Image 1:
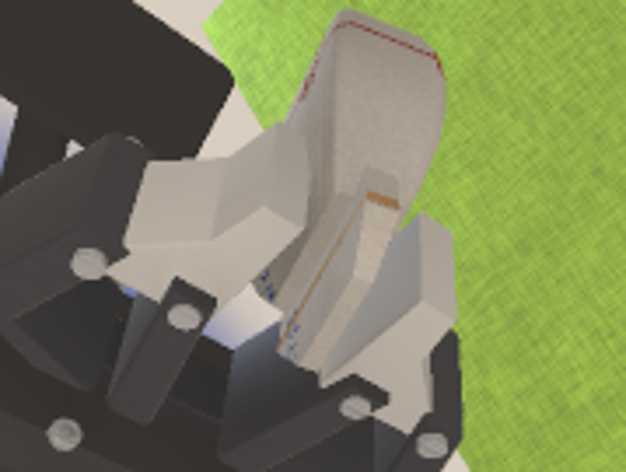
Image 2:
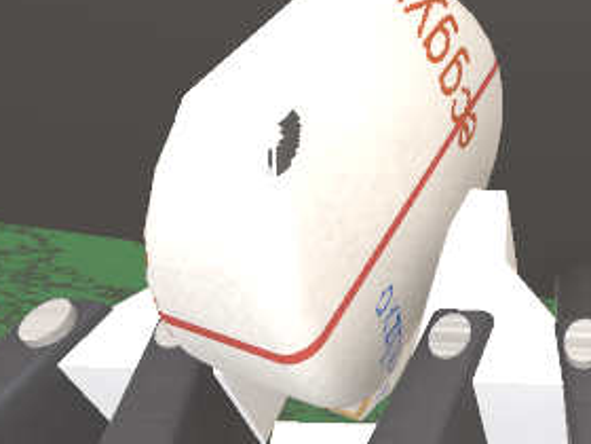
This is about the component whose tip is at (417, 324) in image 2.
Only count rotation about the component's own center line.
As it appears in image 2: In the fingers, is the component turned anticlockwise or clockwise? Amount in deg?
clockwise, 14°
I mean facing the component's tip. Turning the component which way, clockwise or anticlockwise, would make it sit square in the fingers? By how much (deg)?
clockwise, 14°
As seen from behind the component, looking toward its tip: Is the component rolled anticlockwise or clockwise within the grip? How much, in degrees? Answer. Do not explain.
clockwise, 14°
